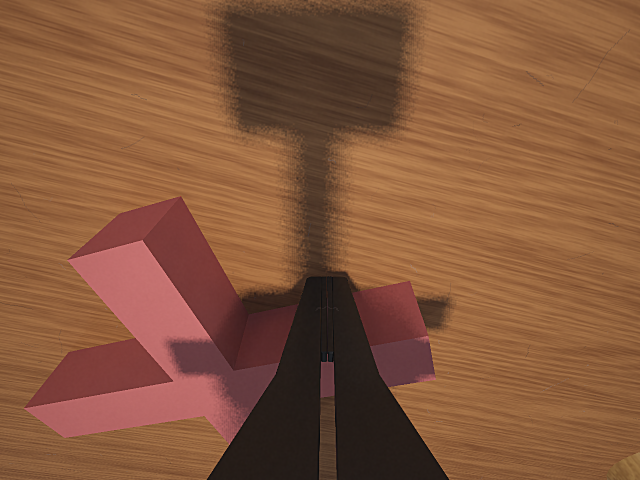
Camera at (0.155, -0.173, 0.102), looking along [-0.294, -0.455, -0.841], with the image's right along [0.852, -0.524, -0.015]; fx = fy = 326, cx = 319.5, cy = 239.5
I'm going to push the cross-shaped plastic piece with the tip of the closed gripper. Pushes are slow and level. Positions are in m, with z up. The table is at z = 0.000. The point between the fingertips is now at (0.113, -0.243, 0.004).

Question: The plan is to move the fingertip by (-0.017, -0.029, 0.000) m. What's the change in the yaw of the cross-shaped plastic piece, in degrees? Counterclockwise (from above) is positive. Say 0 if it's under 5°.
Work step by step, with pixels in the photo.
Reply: The push goes from (326, 280) to (326, 338).
In the photo, it goes mostly down.
The center of mass is at (227, 363). Projected to the push's height, it's at (232, 345).
The push's line passes right of the center of mass.
Pushing down, right of the center of mass, turns it clockwise.
Answer: -15
